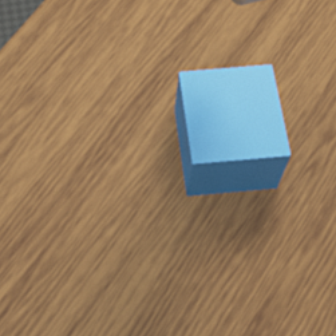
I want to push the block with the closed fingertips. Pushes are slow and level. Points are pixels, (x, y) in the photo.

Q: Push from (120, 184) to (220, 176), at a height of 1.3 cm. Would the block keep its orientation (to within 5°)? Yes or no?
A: No

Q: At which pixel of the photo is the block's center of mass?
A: (228, 131)

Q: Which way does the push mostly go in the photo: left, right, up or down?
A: right
